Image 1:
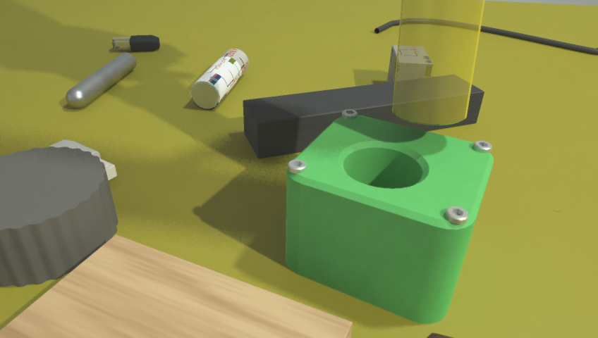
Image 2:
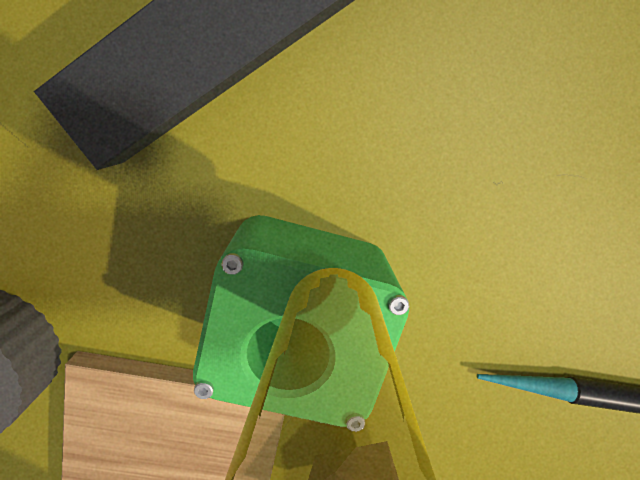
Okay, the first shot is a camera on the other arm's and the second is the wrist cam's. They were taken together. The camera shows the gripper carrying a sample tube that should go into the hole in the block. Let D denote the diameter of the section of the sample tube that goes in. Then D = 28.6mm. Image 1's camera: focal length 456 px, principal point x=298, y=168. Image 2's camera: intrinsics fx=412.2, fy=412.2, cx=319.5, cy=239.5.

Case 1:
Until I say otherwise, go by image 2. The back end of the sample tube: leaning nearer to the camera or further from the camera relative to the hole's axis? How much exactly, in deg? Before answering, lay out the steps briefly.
If it were straight, the sample tube would be seen about 28° from end-on
It's seen about 20° from end-on
Its back end leans 28 - 20 = 8° nearer to the camera, so its tip points further from the camera
Answer: 8 deg nearer
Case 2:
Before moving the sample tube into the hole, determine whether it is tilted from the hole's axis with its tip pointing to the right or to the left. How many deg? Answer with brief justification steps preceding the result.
Tip at x=333, y=311
50 mm back along its center line: x=331, y=400
If it were straight, that would be at x=346, y=431
The difference has a component of 15.3 px to the left
At about 5.16 px/mm, that's 15.3 / 5.16 = 3.0 mm
Its back end leans asin(3.0 / 50) = 3° that way, so its tip points to the right
Answer: 3 deg right
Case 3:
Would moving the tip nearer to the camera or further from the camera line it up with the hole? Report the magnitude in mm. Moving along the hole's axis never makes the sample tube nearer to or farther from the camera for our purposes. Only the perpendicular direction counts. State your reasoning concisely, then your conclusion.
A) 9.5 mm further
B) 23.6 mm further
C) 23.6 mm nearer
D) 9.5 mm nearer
Image 2: tip at x=333, y=311, hole at x=288, y=358
Image 1: tip at x=428, y=114, hole at x=383, y=162
Let g be the gap along the axis, d the offset away from image 2's camera, and s the offset to the right in image 2
s ≈ 14.8 mm
In image 2 it looks -14.8 mm out along the axis: 0.55 g + 0.83 d - 0.07 s = -14.8
In image 1 it looks 21.4 mm out along the axis: 0.86 g - 0.52 d = 21.4
Solving: g = 10.6 mm, d = -23.6 mm
Answer: B
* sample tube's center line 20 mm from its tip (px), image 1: x=434, y=64
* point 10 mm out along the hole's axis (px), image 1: x=386, y=139
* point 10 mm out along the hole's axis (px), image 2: x=286, y=375
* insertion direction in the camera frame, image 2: [-0.02, -0.30, 0.95]
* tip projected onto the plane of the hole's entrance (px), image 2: x=331, y=297
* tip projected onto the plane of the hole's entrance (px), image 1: x=423, y=138
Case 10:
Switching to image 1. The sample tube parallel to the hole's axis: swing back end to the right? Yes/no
yes
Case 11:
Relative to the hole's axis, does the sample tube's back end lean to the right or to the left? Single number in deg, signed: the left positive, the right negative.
4
